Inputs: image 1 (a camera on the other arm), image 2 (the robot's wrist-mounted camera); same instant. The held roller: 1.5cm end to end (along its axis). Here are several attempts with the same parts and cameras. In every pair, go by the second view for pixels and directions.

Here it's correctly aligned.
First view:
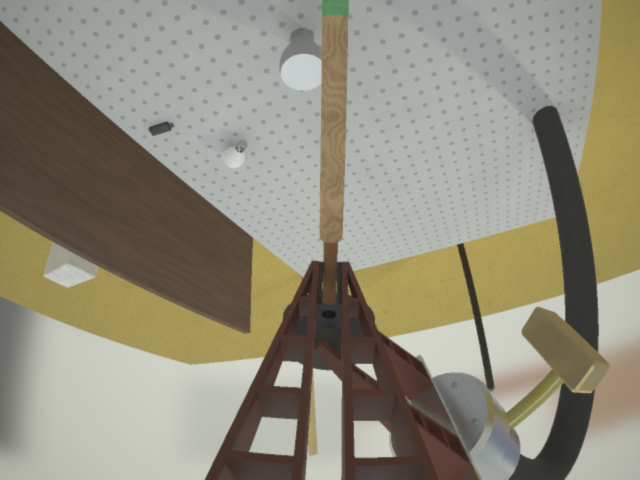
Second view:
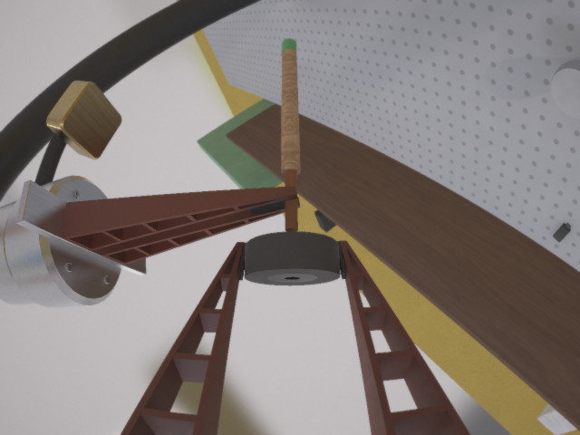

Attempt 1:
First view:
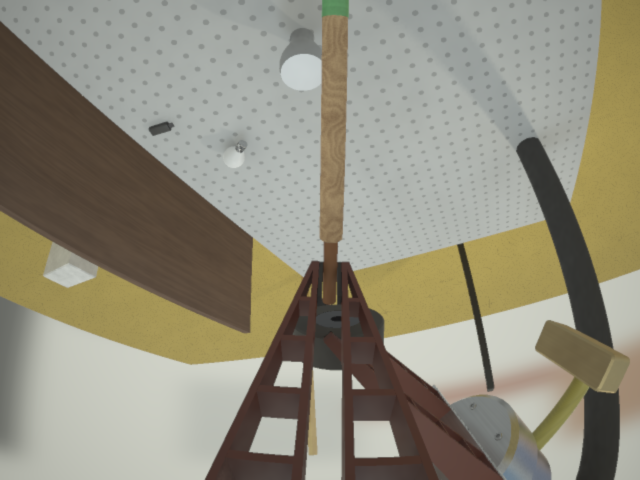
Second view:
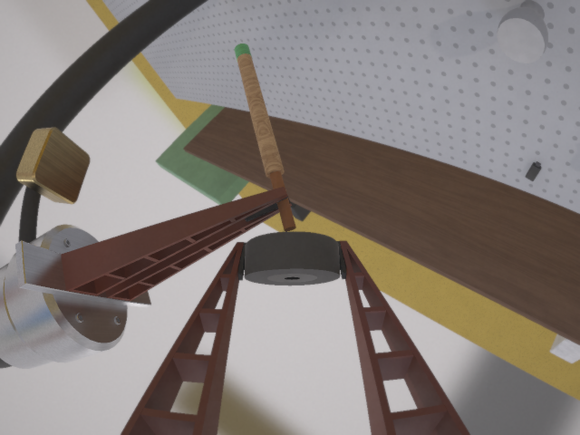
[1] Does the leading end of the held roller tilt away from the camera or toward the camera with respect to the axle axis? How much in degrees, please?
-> Away, 2°
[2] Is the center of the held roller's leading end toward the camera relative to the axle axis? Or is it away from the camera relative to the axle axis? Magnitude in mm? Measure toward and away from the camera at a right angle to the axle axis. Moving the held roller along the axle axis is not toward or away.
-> Toward, 4.2 mm
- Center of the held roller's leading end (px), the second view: (291, 245)
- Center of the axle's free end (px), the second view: (290, 229)

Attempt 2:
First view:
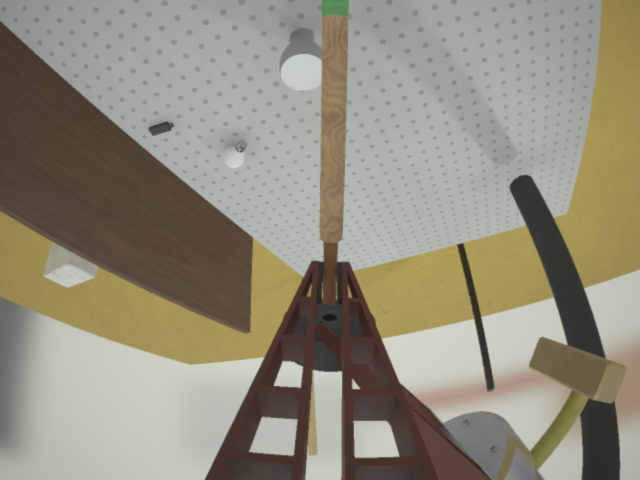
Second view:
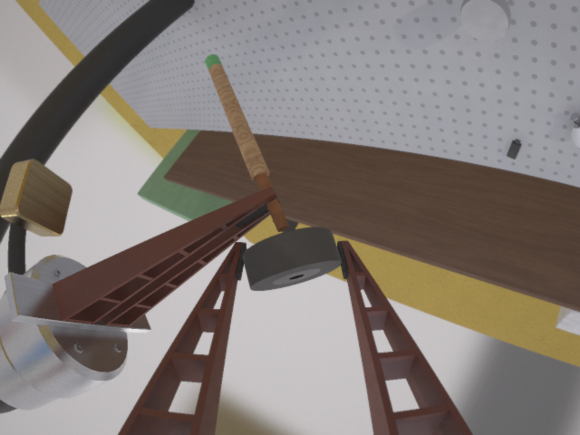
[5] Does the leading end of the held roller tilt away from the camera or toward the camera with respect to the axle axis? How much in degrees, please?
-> Toward, 1°
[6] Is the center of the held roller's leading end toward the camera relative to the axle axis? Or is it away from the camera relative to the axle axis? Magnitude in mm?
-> Toward, 0.3 mm
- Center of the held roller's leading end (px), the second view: (287, 245)
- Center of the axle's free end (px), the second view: (283, 228)

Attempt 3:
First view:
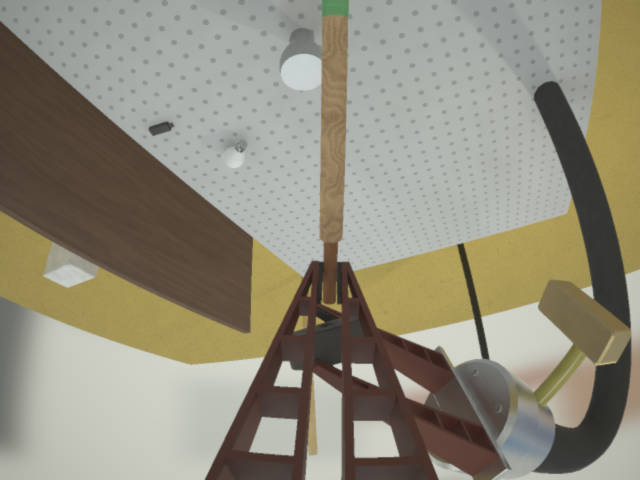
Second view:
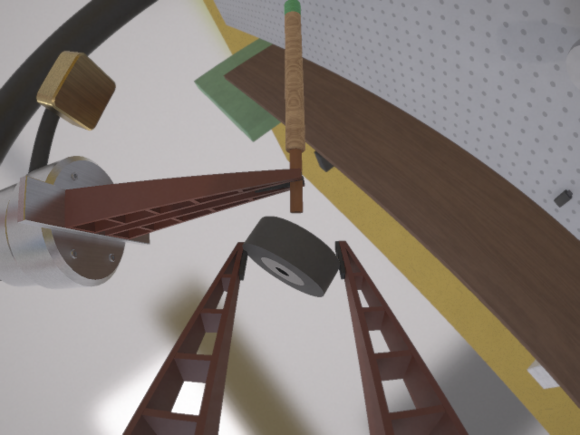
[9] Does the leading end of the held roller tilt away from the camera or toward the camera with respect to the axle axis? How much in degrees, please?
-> Away, 16°
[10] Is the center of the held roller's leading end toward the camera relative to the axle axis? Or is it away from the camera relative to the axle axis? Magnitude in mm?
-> Away, 1.1 mm
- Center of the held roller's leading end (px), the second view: (299, 243)
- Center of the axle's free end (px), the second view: (296, 212)

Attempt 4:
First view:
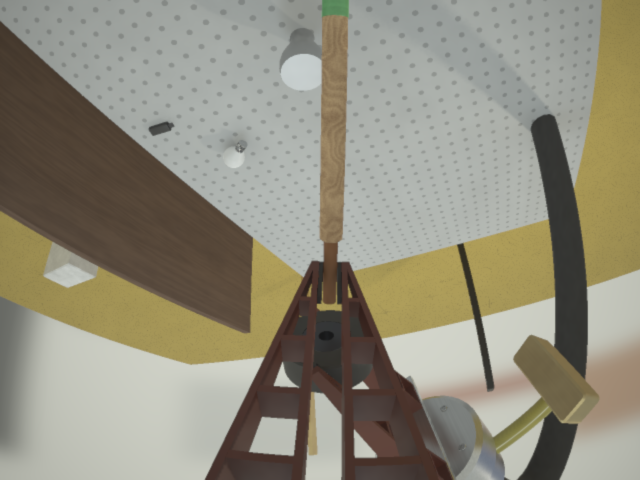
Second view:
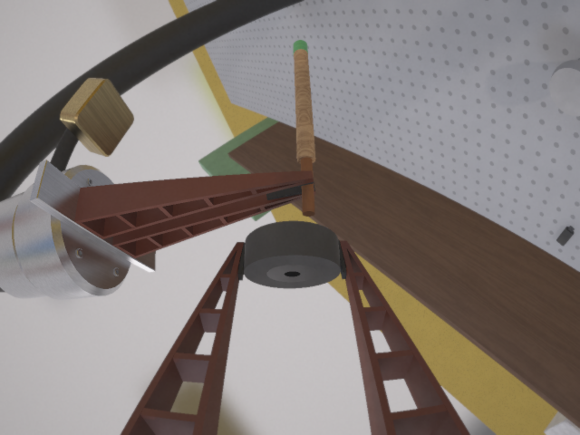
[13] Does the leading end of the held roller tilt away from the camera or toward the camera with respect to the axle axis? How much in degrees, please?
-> Away, 5°
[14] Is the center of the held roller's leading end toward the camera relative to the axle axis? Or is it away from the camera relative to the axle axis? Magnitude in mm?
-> Away, 1.8 mm
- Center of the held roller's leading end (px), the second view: (291, 242)
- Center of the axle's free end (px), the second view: (308, 213)
